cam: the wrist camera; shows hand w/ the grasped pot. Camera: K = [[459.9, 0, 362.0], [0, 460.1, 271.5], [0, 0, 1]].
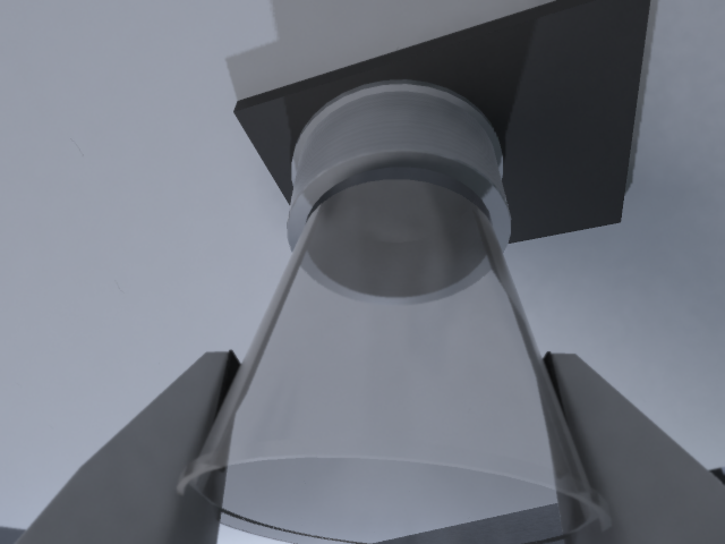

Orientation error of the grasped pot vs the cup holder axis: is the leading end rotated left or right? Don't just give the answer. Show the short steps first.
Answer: Leading end at (397, 255)
50 mm back along its center line: (389, 448)
If it were straight, that would be at (402, 449)
The difference has a component of 12.8 px left
At about 5.17 px/mm, that's 12.8 / 5.17 = 2.5 mm
Its tail end leans asin(2.5 / 50) = 3° that way, so its leading end points right
Final answer: Right
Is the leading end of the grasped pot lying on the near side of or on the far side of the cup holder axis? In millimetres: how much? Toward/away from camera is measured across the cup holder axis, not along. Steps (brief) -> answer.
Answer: Leading end at (397, 255), cup holder at (397, 242)
Gap along the axis ≈ 10.3 mm
Pushed straight in, it lands at (396, 227)
Its miss has a component of 14.7 px to the near side
Scale that way ≈ 2.47 px/mm
Offset = 14.7 / 2.47 = 6.0 mm
Final answer: 6.0 mm to the near side
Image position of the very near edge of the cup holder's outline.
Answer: (395, 167)
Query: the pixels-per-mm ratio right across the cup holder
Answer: 3.5
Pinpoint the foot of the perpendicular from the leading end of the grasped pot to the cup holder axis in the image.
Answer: (397, 270)
